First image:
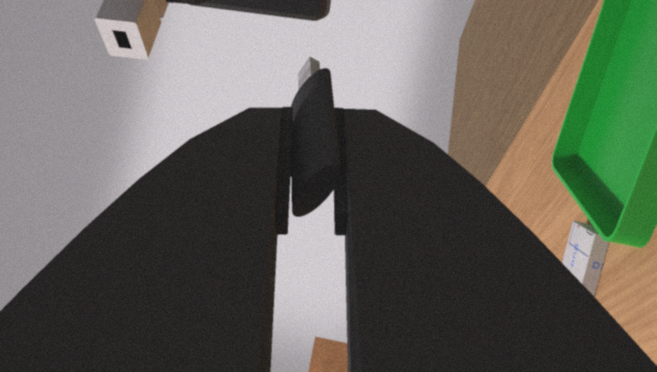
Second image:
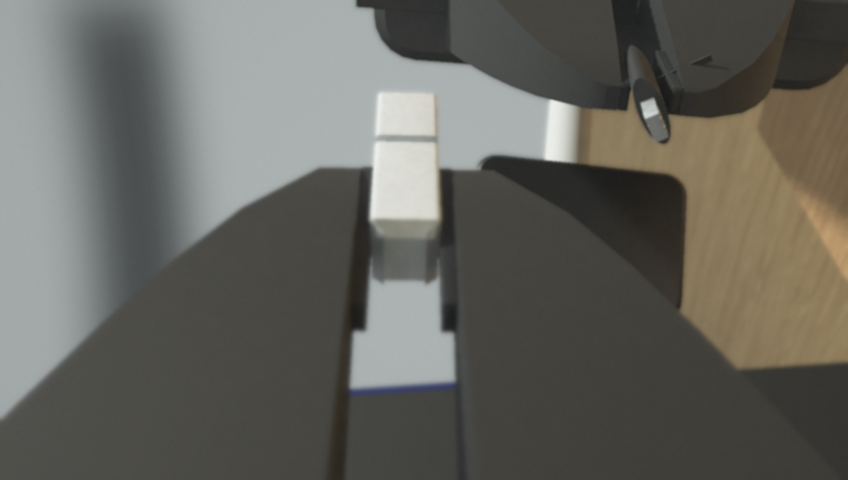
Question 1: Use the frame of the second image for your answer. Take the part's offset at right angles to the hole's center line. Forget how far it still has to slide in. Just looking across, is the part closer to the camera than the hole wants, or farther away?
farther away
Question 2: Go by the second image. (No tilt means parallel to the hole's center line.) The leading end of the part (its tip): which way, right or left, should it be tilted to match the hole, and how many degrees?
Right, 6°
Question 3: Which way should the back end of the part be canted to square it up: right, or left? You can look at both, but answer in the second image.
It should be canted left.
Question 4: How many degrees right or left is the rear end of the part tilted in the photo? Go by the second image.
6° right.
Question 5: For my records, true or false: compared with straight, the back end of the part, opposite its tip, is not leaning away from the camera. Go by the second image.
False
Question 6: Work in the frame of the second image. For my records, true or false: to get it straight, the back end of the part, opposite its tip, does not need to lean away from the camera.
True
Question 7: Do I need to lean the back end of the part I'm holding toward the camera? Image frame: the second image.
Yes.
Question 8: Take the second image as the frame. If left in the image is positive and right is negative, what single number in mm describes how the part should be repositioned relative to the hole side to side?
+30.4 mm
